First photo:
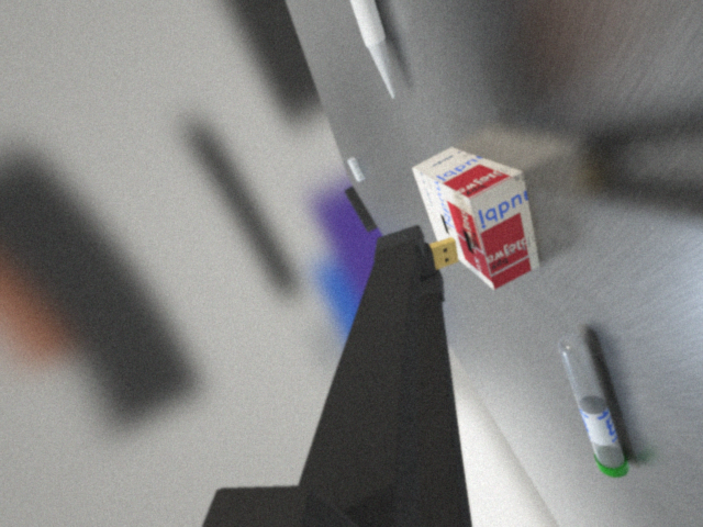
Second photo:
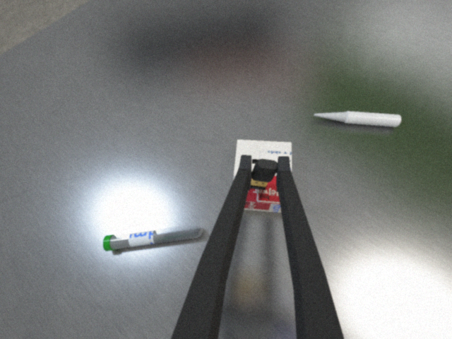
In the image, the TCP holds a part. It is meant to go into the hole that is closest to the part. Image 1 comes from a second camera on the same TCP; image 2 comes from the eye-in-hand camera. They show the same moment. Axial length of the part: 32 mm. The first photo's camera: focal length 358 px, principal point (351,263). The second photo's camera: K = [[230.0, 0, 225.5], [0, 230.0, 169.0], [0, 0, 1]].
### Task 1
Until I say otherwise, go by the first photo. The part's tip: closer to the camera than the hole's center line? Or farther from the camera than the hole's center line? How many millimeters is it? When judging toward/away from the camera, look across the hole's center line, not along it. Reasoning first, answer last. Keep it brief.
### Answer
The first photo: tip at (455,249), hole at (468,242)
The second photo: tip at (258,183), hole at (257,186)
Let g be the gap along the axis, d the offset away from the first photo's camera, and s the offset downward in the first photo
s ≈ 0.0 mm
In the first photo it looks 6.4 mm out along the axis: 0.95 g + 0.3 d = 6.4
In the second photo it looks 0.0 mm across the axis (right is positive): -0.65 d - 0.76 s = 0.0
Solving: g = 6.7 mm, d = 0.0 mm
Final answer: 0.0 mm
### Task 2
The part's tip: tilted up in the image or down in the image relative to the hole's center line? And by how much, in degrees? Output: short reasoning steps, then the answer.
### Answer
Tip at (455,249)
10 mm back along its center line: (435,256)
If it were straight, that would be at (436,259)
The difference has a component of 3.1 px up in the image
At about 2.17 px/mm, that's 3.1 / 2.17 = 1.4 mm
Its back end leans asin(1.4 / 10) = 8° that way, so its tip points down in the image
Final answer: down, 8°
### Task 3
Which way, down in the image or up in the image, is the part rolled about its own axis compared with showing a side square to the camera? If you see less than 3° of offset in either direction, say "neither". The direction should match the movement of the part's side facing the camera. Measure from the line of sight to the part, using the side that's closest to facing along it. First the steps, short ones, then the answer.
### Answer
Across its tip, its midline runs from (453,237) to (457,259)
Square to the camera, that would run from (450,236) to (460,261)
So it's rolled about 33° down in the image
Final answer: down
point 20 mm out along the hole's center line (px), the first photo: (430,262)
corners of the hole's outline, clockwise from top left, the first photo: (462,229), (467,233), (474,254), (468,250)
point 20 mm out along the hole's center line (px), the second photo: (259,176)
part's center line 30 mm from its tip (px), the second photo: (267,165)
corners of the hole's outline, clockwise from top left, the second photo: (250,183), (265,184), (265,189), (250,188)
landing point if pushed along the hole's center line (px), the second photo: (257,186)
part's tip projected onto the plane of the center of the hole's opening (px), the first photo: (468,242)
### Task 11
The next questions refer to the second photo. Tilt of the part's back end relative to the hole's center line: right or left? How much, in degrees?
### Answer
right, 8°
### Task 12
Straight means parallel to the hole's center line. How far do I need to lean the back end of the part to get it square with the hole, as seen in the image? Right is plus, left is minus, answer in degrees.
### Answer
-8°
